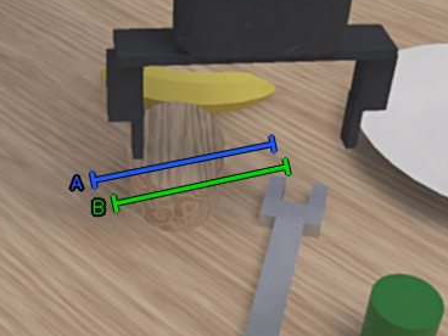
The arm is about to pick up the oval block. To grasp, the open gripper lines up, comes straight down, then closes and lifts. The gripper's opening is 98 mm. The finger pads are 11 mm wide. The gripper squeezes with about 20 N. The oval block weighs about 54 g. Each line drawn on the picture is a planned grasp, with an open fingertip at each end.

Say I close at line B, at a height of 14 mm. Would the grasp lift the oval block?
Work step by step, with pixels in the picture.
Open fingertips: [115, 203] and [286, 166]
Way in: clear.
The fingers overlap it by 14 mm from their tips.
Width at the pads: 45 mm
Once gripped, the pads press on it about 20° from head-on.
Weight: about 54 g
Center of mass: [176, 163], 21 mm horizontally from the middle of where it's gripped
The pads can hold that.
Answer: Yes.
